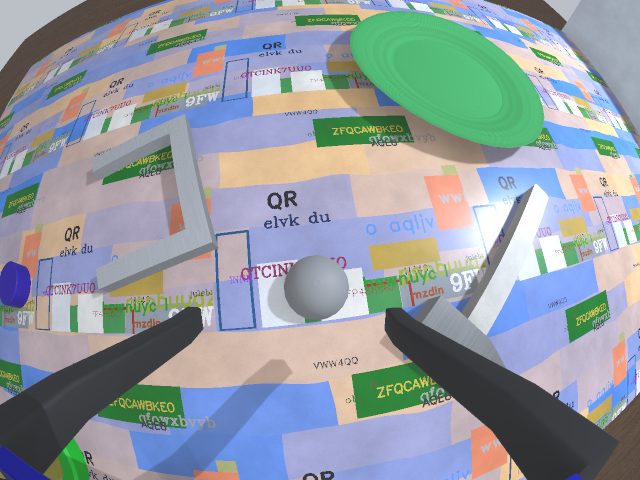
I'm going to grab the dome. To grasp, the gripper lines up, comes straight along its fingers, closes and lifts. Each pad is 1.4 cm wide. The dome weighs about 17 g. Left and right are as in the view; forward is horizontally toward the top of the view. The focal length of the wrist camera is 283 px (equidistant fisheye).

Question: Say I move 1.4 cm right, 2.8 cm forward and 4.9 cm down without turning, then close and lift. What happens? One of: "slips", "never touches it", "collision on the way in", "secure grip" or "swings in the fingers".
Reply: secure grip
